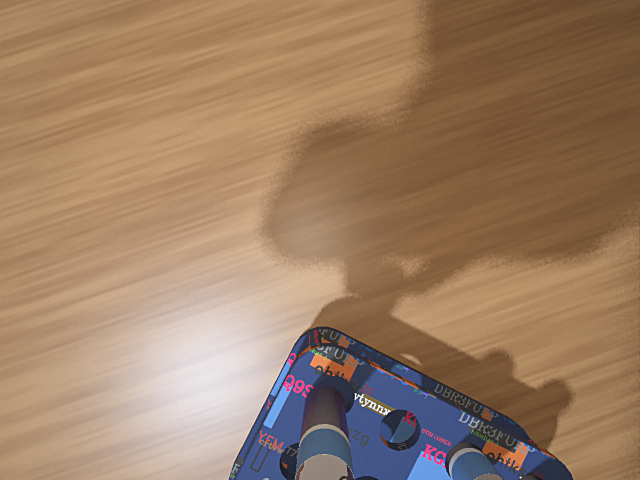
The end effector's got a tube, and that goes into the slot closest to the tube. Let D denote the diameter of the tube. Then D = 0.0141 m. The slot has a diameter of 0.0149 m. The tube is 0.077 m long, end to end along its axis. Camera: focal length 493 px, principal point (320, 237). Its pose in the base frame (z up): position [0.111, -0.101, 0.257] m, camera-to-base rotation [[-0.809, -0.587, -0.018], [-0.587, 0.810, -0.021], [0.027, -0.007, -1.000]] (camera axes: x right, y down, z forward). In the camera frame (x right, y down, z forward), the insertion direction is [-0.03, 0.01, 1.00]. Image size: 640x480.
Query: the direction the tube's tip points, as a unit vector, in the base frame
[-0.03, -0.02, -1.00]
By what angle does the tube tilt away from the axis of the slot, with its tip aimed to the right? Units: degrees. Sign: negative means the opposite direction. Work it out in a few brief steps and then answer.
Tip at (324, 404)
50 mm back along its center line: (324, 469)
If it were straight, that would be at (331, 469)
The difference has a component of 7.1 px to the left
At about 3.98 px/mm, that's 7.1 / 3.98 = 1.8 mm
Its rear end leans asin(1.8 / 50) = 2° that way, so its tip points to the right
So: 2
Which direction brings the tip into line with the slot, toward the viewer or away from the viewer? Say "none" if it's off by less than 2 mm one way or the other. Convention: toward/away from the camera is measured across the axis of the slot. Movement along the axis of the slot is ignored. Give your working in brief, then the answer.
Tip at (324, 404), slot at (334, 396)
Gap along the axis ≈ 1.8 mm
Pushed straight in, it lands at (324, 402)
Its miss has a component of 4.1 px away from the viewer
Scale that way ≈ 2.8 px/mm
Offset = 4.1 / 2.8 = 1.5 mm
So: none
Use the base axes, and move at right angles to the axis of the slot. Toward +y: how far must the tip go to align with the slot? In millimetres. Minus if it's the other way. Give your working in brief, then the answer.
Move to the right ≈ 3.7 mm, along [-0.72, -0.69, 0.00]
Move away from the viewer ≈ -1.5 mm, along [-0.69, 0.72, 0.00]
y: 3.7 × -0.69 + -1.5 × 0.72 = -3.6 mm
So: -3.6
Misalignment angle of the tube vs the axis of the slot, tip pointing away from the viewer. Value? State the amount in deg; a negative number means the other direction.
0
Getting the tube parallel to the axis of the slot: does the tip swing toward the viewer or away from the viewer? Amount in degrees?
0°
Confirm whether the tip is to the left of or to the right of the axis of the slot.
Left
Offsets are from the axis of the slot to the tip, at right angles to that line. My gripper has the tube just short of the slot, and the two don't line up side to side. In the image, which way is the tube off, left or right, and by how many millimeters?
Left, 3.7 mm
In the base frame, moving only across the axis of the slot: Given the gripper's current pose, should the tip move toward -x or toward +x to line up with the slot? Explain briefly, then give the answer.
Move to the right ≈ 3.7 mm, along [-0.72, -0.69, 0.00]
Move away from the viewer ≈ -1.5 mm, along [-0.69, 0.72, 0.00]
x: 3.7 × -0.72 + -1.5 × -0.69 = -1.6 mm
So: -x
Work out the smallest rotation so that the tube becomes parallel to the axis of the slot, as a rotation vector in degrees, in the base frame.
[1, -2, 0]
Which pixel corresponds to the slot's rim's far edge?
(337, 417)
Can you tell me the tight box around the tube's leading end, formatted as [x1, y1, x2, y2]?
[306, 386, 342, 422]
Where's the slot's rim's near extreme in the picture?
(331, 376)
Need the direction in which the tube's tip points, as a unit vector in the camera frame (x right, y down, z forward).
[0.01, 0.01, 1.00]
